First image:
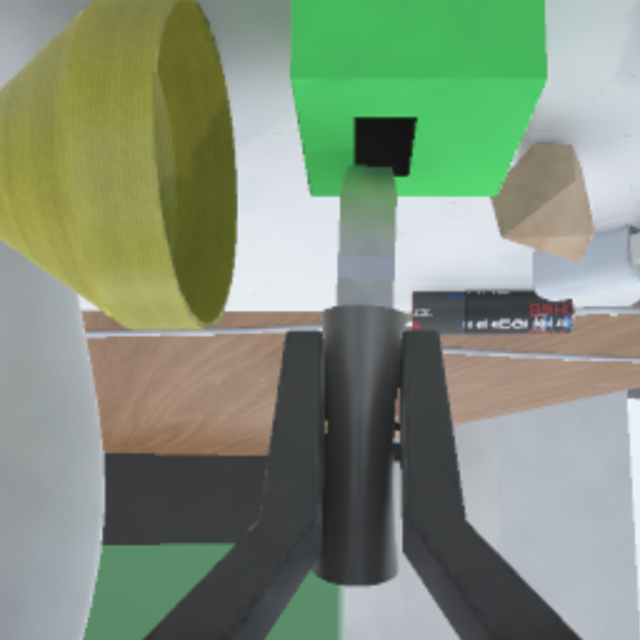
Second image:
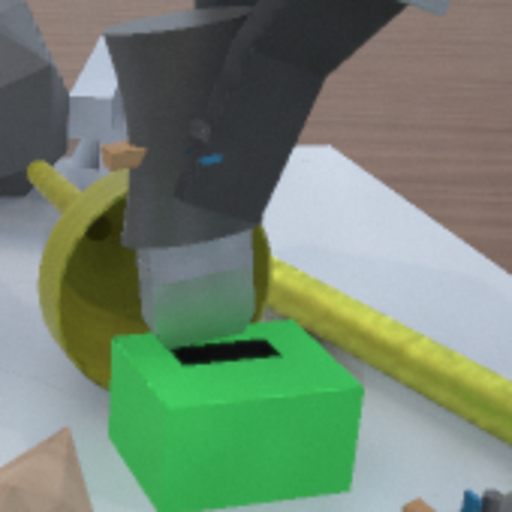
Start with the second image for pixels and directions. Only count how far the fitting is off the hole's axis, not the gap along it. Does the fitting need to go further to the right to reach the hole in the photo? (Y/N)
Y
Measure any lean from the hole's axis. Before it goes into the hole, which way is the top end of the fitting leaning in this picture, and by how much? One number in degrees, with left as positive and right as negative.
7.2°
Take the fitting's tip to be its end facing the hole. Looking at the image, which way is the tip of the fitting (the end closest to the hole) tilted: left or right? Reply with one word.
right
